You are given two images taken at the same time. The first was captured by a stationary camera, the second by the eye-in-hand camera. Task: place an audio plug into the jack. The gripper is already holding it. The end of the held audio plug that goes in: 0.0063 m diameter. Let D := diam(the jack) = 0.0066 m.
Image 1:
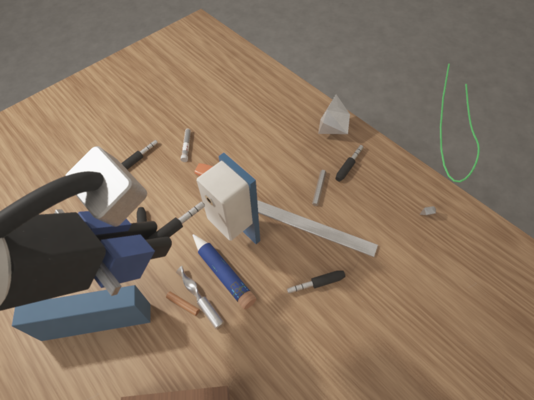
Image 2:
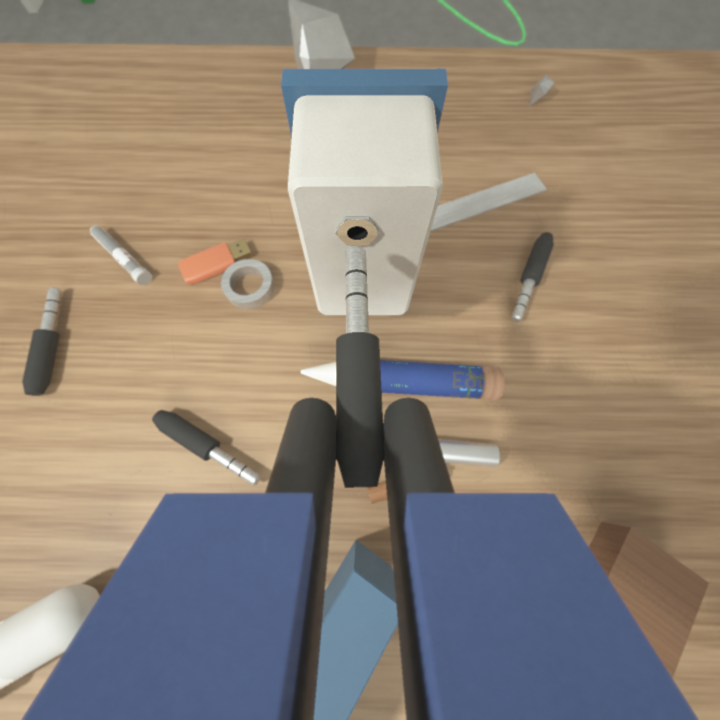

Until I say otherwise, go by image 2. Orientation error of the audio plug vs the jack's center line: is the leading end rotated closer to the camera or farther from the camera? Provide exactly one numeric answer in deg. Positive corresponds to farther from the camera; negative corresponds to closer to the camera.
1
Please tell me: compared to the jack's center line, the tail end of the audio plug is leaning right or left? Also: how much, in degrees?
Right, 1°
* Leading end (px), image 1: [203, 203]
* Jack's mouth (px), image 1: [208, 200]
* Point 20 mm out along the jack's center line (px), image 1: [192, 212]
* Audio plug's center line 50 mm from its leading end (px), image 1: [162, 235]
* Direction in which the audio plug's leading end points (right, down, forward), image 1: [0.72, -0.58, 0.39]
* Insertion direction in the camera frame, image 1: [0.73, -0.59, 0.36]
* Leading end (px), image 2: [355, 250]
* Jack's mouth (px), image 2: [357, 233]
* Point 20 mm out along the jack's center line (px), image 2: [357, 290]
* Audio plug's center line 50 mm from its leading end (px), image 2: [359, 413]
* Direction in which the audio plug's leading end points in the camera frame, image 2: [-0.02, -0.94, 0.35]
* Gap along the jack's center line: 6.4 mm
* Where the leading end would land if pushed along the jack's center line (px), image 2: [355, 233]
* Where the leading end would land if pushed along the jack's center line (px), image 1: [208, 199]
